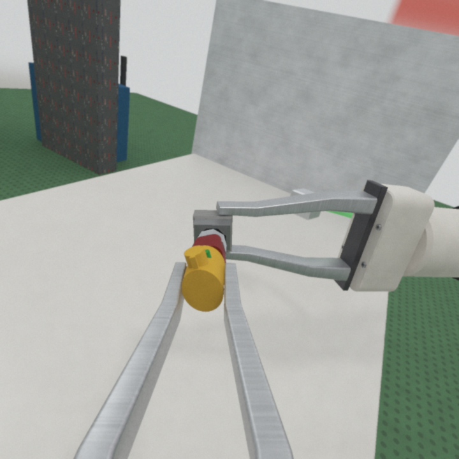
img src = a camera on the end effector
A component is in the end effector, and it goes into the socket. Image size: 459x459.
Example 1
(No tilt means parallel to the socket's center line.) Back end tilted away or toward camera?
toward
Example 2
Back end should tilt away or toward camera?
away
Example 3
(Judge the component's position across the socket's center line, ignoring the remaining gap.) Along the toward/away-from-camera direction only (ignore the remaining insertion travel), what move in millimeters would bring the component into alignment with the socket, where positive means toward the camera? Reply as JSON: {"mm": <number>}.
{"mm": -4.5}
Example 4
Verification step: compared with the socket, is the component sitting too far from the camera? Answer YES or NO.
NO
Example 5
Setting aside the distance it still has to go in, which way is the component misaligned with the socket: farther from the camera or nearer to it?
Nearer
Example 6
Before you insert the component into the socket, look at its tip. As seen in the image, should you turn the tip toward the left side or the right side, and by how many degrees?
The left side, 2 degrees
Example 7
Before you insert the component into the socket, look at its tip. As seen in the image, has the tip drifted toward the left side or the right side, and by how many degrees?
The right side, 2 degrees
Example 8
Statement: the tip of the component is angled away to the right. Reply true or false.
true
